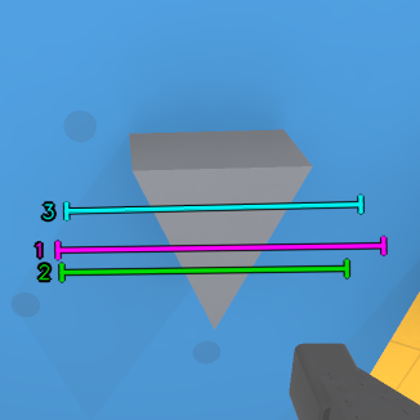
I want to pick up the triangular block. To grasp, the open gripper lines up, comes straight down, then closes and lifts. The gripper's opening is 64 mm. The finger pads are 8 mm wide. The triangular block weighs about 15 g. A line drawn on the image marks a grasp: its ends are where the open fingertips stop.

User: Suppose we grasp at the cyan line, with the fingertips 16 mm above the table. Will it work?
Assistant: Yes
